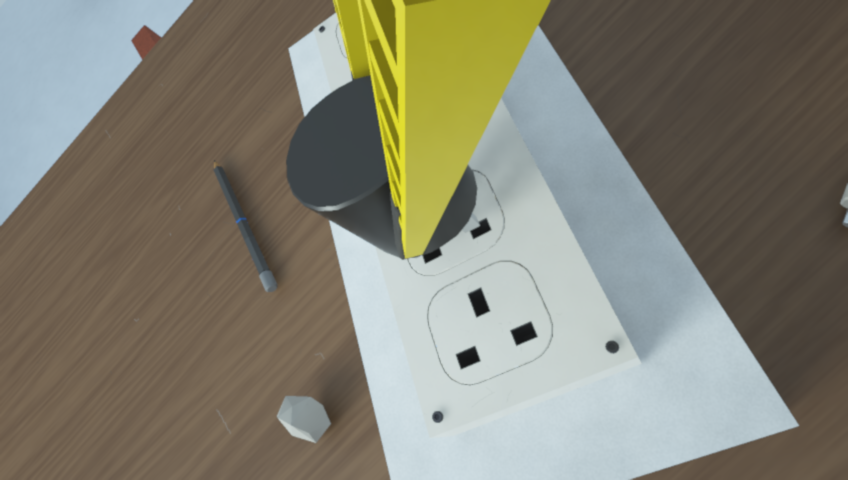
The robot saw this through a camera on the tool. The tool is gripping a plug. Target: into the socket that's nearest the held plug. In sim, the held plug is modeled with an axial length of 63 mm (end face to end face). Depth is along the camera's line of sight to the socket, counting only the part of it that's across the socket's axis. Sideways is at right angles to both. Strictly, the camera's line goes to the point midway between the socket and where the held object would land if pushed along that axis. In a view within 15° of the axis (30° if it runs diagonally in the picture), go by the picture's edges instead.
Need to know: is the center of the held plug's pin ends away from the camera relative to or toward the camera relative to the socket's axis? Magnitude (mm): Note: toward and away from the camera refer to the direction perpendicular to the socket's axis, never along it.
away, 0.1 mm

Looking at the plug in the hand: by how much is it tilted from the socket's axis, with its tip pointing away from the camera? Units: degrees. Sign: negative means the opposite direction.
0

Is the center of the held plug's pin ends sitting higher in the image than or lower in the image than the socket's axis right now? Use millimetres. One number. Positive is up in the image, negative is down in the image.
-1.4

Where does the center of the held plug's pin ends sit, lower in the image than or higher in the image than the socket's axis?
lower

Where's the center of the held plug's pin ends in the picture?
(438, 218)

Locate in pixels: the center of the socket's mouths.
(447, 221)

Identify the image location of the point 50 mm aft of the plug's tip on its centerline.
(370, 160)

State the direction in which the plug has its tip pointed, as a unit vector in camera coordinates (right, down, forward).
[0.44, 0.32, 0.84]

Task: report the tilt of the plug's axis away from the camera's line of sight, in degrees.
33 degrees

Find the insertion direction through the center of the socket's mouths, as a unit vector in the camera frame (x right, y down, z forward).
[0.44, 0.32, 0.84]

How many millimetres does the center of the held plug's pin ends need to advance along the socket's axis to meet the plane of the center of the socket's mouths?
6.5 mm

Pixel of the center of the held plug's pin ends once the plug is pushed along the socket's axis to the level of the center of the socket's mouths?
(445, 224)
